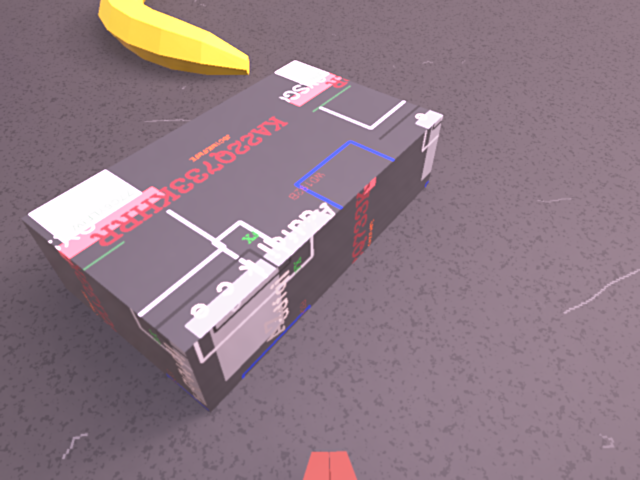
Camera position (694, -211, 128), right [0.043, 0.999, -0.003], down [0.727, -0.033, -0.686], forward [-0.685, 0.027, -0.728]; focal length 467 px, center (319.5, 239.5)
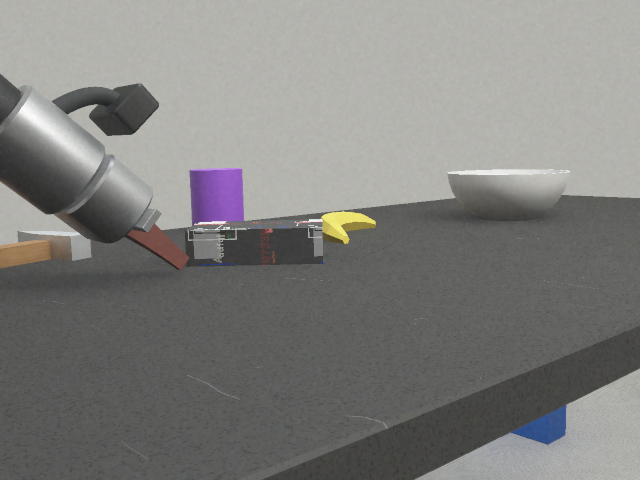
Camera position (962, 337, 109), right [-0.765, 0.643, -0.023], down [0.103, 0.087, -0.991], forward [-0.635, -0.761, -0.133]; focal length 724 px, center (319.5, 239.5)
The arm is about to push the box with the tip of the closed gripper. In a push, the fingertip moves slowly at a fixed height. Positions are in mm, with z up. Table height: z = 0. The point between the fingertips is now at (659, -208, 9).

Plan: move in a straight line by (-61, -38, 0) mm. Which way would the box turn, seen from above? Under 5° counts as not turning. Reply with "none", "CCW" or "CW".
CW
